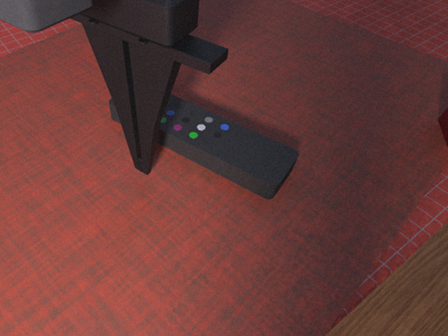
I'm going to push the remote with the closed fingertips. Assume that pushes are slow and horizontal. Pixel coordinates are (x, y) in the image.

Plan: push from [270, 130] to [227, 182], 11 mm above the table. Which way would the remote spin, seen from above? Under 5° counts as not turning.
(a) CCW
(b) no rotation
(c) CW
c
